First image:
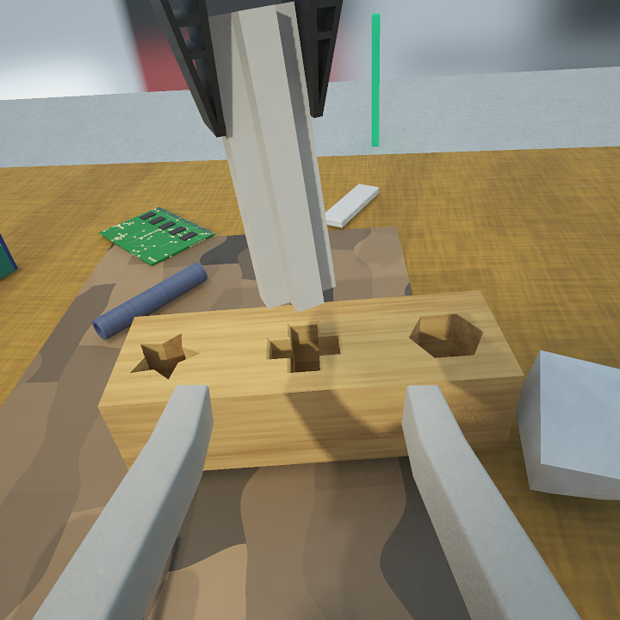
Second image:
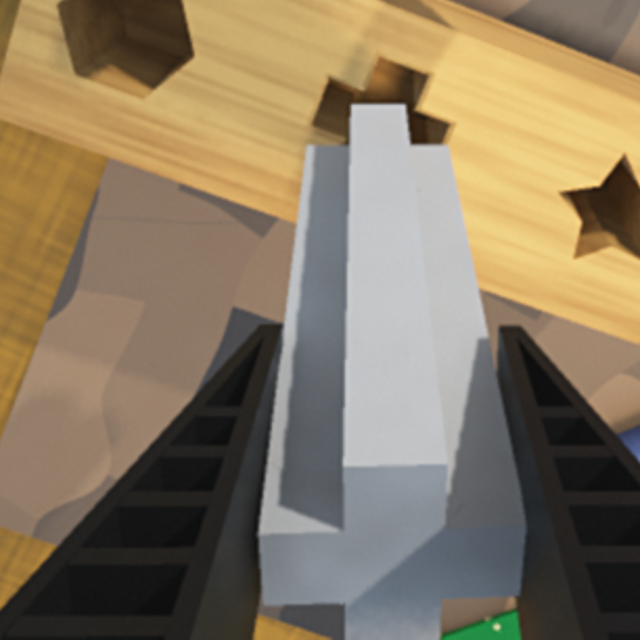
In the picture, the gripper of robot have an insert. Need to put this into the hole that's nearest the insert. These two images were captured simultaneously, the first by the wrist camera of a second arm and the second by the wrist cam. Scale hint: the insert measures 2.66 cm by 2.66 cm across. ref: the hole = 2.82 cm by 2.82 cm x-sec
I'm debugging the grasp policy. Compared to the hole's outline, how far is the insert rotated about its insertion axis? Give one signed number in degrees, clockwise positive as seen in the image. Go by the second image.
-21°
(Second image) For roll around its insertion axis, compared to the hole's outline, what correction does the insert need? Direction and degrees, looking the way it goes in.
Clockwise 21°
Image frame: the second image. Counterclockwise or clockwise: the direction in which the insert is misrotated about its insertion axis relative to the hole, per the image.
counterclockwise
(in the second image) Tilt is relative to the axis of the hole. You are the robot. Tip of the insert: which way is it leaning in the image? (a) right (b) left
b
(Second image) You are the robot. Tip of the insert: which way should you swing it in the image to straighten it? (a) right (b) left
a
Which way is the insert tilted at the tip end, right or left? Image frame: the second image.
Left
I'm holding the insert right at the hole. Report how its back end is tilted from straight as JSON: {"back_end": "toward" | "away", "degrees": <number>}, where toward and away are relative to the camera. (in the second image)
{"back_end": "away", "degrees": 7}
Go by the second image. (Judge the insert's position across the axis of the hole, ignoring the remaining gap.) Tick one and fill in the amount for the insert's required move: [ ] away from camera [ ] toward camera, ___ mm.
Toward camera, 0.9 mm
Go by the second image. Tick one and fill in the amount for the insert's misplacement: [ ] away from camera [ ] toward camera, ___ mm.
Away from camera, 0.9 mm
